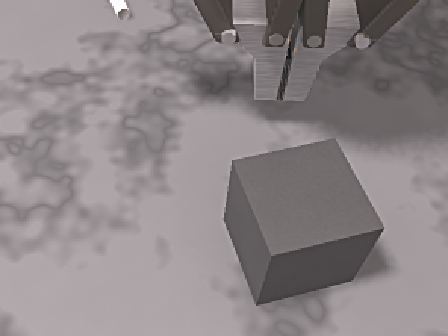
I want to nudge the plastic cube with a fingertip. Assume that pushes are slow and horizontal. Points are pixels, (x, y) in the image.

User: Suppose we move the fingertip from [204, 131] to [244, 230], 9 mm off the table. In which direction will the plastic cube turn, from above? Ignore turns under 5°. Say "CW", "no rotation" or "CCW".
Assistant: CCW
